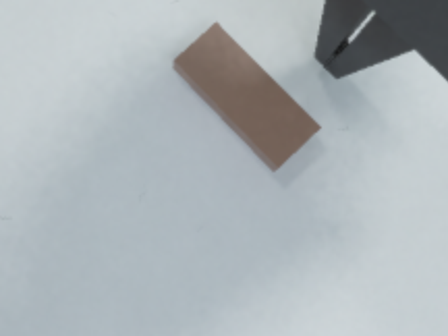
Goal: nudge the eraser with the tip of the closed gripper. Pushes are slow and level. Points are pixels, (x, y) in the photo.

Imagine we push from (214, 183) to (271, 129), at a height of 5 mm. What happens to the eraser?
It slides, and turns counterclockwise by about 20° (seen from above).
